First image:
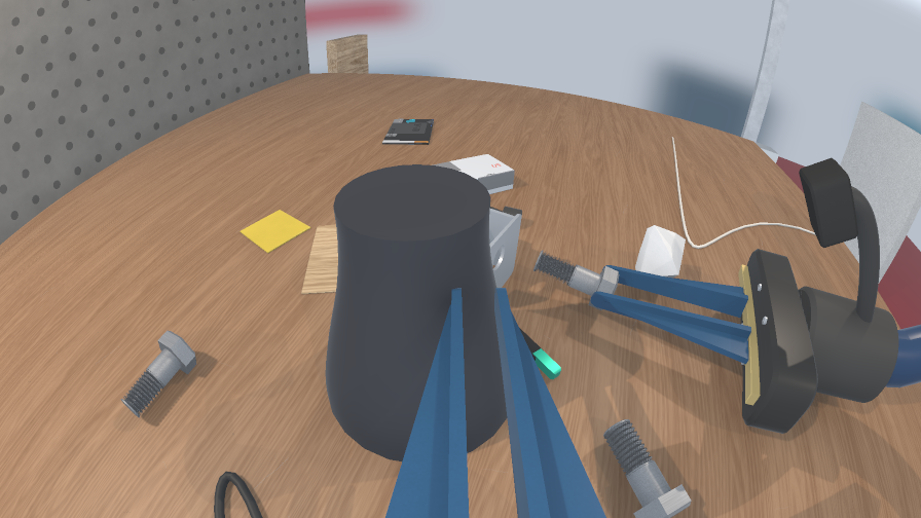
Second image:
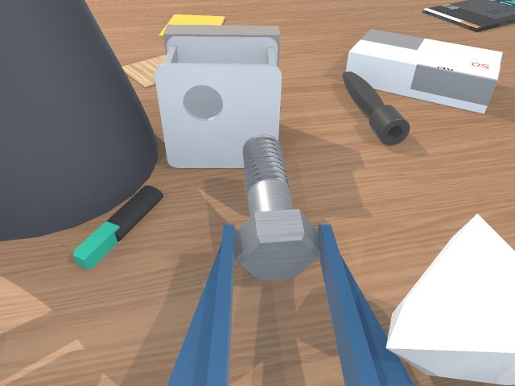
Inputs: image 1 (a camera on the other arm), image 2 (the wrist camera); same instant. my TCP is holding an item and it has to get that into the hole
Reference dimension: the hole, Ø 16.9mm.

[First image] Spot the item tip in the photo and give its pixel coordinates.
(537, 260)
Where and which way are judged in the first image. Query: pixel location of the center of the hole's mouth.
(498, 257)
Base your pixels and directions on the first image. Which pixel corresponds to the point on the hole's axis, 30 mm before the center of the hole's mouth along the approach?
(543, 274)
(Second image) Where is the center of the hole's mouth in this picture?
(203, 103)
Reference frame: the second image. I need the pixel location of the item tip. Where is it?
(261, 148)
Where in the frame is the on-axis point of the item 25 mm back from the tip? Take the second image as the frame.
(268, 193)
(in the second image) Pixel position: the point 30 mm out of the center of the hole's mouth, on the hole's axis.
(196, 142)
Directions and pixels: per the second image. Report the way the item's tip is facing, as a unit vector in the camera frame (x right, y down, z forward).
[-0.10, -0.74, 0.67]
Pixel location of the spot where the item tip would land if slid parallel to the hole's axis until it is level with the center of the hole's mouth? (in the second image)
(260, 125)
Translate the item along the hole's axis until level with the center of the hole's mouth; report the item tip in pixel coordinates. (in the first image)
(512, 251)
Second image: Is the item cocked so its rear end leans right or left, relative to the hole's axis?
Right
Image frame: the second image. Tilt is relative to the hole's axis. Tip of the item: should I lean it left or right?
Right.
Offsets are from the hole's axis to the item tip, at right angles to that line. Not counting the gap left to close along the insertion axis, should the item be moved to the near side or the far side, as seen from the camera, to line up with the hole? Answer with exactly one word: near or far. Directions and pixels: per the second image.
near
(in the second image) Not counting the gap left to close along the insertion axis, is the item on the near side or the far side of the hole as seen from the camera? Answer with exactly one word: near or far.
far
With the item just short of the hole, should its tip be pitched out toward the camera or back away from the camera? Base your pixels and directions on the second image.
Back away from the camera
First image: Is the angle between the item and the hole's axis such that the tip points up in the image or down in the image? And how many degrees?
3 degrees up
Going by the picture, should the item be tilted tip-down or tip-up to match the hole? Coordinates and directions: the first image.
tip-down
